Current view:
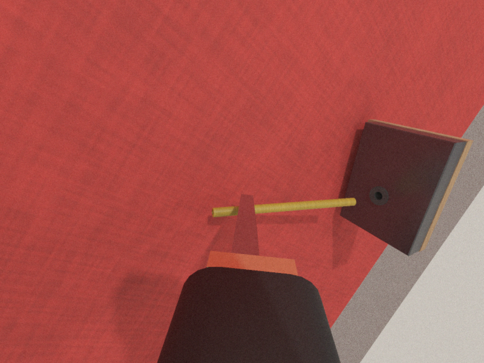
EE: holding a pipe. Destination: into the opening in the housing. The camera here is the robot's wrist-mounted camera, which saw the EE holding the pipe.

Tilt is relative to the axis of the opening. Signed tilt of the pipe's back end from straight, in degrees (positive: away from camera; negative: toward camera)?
+9.9°
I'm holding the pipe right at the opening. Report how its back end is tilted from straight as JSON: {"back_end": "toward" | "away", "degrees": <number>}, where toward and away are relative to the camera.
{"back_end": "away", "degrees": 9.9}
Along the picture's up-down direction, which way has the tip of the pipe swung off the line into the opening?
Downward
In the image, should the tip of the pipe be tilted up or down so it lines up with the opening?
up
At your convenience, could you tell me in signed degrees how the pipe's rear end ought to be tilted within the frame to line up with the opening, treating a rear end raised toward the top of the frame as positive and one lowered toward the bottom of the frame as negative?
-7.8°
